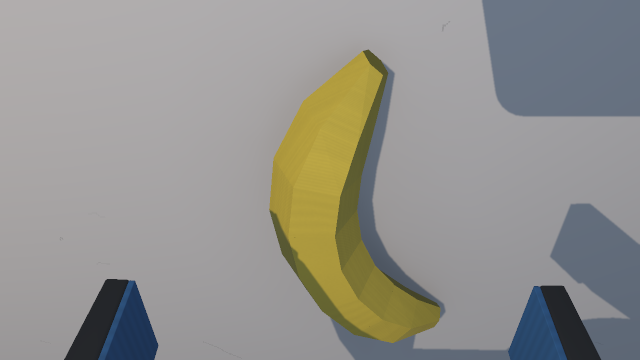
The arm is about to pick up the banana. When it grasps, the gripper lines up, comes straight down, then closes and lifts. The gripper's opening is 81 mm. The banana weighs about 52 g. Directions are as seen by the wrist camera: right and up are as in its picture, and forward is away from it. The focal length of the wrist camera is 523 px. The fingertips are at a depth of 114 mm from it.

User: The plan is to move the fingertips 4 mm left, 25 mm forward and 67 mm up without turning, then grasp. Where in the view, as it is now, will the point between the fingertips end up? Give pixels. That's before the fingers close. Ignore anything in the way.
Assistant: (316, 41)

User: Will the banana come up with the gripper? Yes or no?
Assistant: No

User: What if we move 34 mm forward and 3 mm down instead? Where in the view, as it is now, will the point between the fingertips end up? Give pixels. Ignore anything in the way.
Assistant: (329, 295)

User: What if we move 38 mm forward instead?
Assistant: (329, 282)
